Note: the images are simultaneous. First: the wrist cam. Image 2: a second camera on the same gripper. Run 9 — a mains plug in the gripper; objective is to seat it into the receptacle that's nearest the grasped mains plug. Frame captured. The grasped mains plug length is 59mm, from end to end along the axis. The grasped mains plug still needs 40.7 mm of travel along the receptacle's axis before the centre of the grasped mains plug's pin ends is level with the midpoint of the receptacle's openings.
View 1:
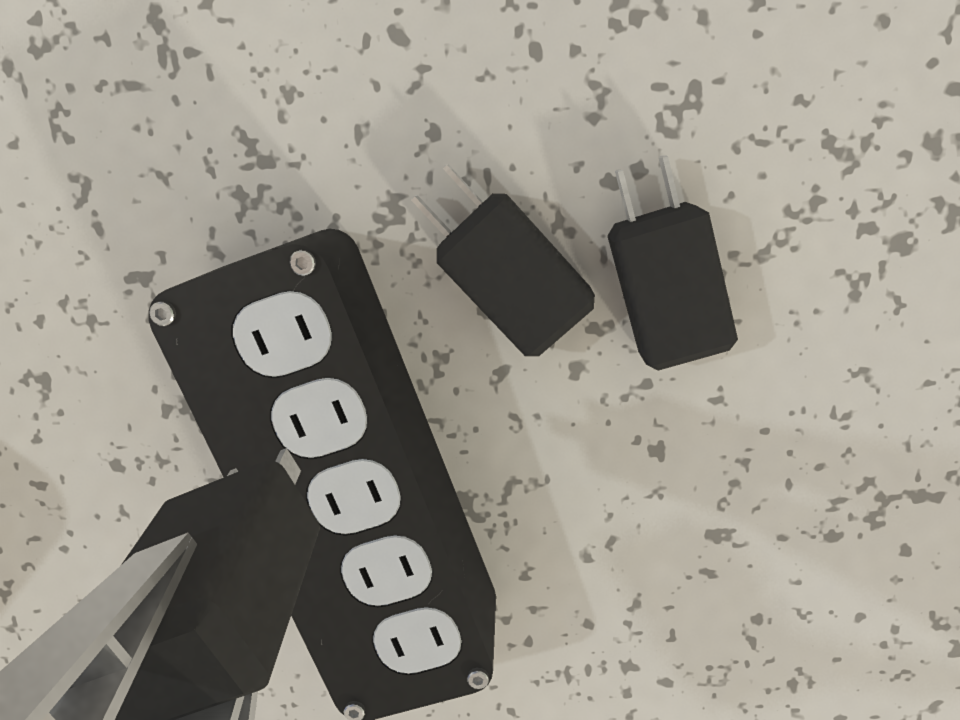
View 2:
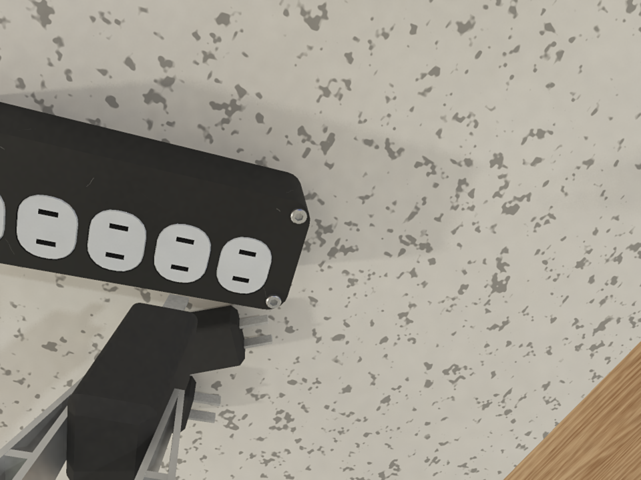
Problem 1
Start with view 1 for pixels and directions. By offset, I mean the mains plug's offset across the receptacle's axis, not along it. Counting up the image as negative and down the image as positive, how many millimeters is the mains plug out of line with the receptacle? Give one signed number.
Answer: -4 mm
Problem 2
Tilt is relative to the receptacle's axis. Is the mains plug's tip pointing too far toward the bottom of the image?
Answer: No
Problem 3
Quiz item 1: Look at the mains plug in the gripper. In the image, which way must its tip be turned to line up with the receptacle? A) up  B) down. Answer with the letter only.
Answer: B
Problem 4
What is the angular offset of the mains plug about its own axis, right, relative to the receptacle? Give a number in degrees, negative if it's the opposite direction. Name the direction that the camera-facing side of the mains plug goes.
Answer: -4
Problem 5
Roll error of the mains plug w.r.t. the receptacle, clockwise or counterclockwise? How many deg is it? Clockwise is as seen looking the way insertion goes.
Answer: 4° counterclockwise
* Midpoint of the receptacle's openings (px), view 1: [318, 418]
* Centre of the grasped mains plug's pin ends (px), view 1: [266, 469]
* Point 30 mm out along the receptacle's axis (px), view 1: [285, 464]
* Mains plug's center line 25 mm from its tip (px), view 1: [230, 540]
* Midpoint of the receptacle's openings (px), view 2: [182, 254]
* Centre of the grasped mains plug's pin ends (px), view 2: [177, 313]
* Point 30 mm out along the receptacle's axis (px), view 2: [171, 293]
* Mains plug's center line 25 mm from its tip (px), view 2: [153, 360]
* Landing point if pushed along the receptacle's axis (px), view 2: [191, 257]
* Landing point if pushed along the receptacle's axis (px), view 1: [314, 406]
